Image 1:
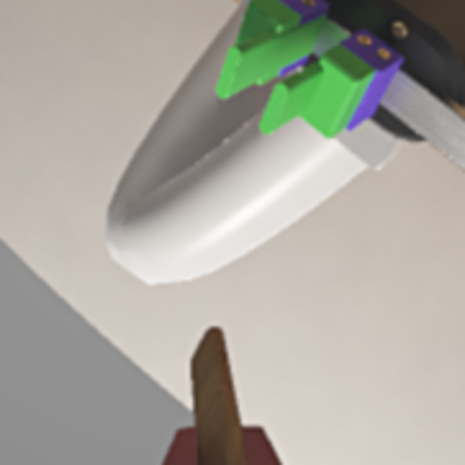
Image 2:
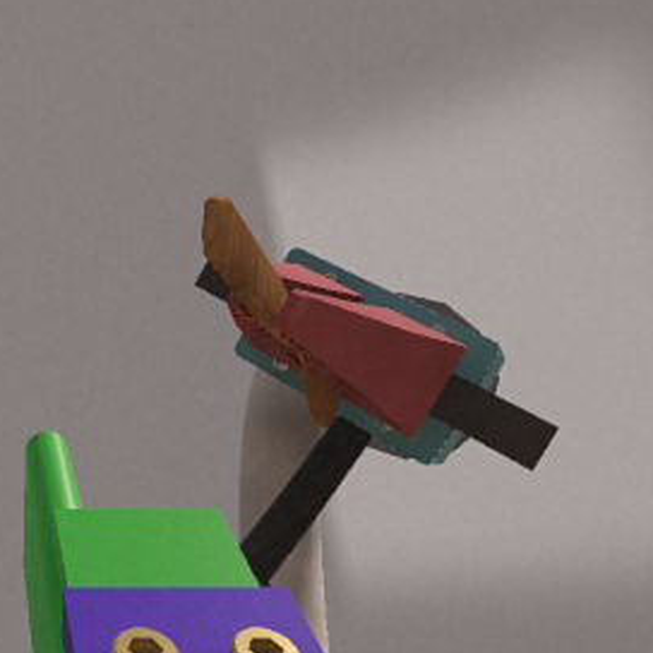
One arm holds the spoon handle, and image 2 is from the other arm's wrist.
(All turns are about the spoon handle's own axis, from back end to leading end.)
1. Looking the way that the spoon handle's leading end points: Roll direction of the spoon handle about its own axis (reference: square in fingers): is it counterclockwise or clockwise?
Clockwise
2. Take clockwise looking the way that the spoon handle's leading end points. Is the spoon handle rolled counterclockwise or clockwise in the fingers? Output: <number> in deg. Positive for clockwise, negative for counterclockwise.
28
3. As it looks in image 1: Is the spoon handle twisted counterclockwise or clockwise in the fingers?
Clockwise
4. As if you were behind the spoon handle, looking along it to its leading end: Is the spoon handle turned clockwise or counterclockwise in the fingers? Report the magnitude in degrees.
28° clockwise
